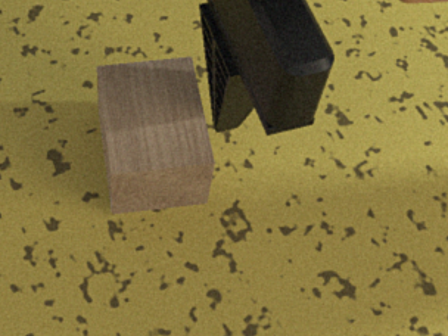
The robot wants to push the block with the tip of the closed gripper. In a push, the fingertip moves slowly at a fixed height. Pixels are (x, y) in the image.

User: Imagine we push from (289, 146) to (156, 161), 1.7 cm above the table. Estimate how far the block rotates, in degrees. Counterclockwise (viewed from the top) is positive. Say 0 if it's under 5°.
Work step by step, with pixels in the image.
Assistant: In the image, it goes mostly left.
The center of mass is at (152, 135). Projected to the push's height, it's at (151, 140).
The push's line passes below the center of mass.
Pushing left, below the center of mass, turns it clockwise.
Answer: -20
